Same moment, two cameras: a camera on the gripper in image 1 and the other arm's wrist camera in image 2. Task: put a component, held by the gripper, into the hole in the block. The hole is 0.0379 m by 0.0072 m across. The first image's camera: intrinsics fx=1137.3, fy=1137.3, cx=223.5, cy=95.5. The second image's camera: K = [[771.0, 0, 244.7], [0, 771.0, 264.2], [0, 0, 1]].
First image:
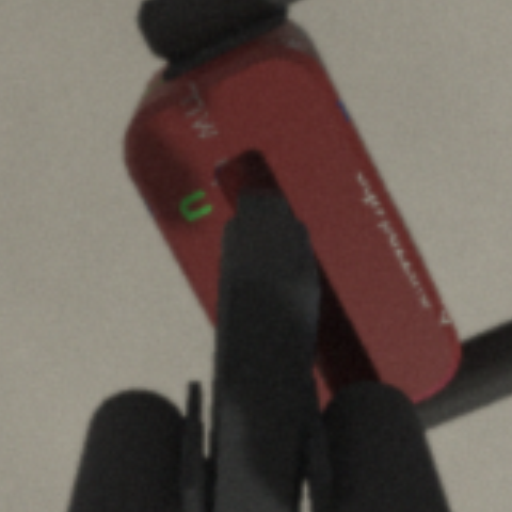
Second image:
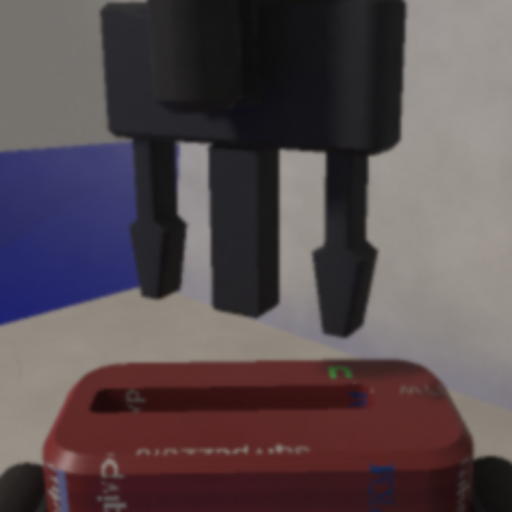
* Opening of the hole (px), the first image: [299, 279]
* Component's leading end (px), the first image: [253, 316]
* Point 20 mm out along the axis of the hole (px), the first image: [307, 339]
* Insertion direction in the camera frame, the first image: [0.02, -0.19, 0.98]
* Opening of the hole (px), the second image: [232, 398]
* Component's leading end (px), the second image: [246, 309]
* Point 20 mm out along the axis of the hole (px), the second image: [228, 256]
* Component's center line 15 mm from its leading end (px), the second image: [244, 203]
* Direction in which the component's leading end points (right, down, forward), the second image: [0.01, 0.96, 0.29]
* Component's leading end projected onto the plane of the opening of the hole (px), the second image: [247, 378]
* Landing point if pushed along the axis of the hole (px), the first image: [252, 286]
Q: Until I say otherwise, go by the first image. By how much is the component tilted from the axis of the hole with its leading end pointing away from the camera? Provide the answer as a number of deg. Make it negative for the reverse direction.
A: 0
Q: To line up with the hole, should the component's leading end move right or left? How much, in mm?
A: 6.2 mm right
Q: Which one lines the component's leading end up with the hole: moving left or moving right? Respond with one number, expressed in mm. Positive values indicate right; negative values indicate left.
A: 6.2
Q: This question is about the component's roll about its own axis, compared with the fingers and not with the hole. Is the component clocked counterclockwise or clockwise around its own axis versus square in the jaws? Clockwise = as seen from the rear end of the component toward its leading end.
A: Clockwise
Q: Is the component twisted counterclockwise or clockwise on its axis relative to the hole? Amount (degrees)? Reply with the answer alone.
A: 31 degrees clockwise
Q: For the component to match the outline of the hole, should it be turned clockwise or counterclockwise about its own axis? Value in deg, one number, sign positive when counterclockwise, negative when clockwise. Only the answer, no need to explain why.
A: 31
